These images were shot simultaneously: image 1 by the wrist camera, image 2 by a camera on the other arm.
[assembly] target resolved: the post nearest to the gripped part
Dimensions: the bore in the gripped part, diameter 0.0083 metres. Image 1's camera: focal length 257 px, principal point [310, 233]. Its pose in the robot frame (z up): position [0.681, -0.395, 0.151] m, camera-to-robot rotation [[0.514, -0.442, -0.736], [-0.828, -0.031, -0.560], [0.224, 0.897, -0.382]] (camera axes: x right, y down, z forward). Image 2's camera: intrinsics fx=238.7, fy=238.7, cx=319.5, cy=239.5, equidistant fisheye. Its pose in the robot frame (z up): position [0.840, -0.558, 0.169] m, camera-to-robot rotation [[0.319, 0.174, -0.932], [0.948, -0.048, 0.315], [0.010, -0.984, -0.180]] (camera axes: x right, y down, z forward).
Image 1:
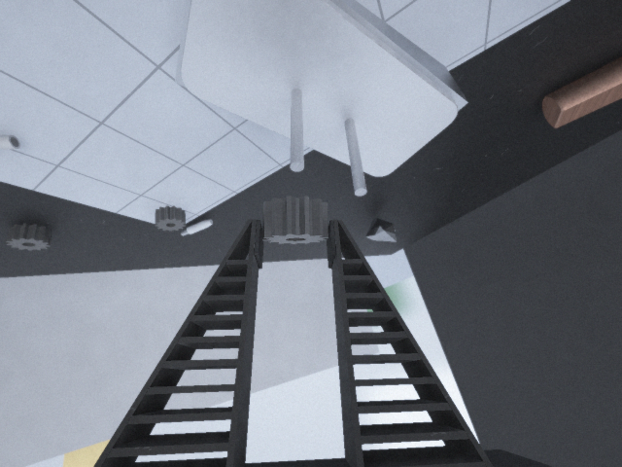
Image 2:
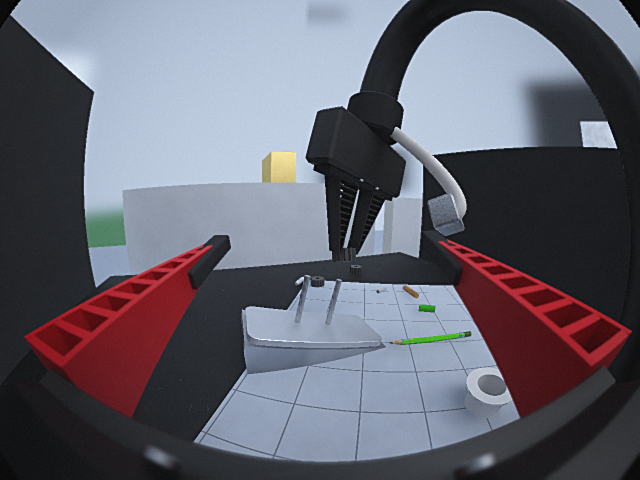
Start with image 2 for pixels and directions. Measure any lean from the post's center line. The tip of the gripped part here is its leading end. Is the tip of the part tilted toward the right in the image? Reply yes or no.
yes
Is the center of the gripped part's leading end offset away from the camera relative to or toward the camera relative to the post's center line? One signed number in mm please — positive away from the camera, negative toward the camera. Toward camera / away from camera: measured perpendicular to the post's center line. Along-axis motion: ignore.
0.7
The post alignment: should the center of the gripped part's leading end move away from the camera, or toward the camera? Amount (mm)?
Toward, 0.7 mm
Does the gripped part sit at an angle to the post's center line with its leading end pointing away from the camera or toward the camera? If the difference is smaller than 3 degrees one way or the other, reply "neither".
Toward
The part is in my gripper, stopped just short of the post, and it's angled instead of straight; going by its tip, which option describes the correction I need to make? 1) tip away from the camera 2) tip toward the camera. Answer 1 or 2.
1
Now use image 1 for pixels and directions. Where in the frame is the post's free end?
[297, 166]
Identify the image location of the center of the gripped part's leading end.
[295, 205]
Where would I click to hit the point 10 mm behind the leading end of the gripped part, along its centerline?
[295, 229]
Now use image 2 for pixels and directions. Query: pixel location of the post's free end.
[339, 279]
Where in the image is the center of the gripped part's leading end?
[344, 261]
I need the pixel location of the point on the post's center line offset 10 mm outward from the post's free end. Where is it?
[341, 271]
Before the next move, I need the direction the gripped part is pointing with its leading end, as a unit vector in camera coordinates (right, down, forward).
[0.04, 0.99, -0.12]
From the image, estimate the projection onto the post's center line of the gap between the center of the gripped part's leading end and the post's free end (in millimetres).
22.0 mm
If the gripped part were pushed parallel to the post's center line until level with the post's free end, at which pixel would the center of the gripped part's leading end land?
[339, 279]
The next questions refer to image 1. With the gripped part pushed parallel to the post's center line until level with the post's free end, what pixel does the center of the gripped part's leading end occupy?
[295, 167]
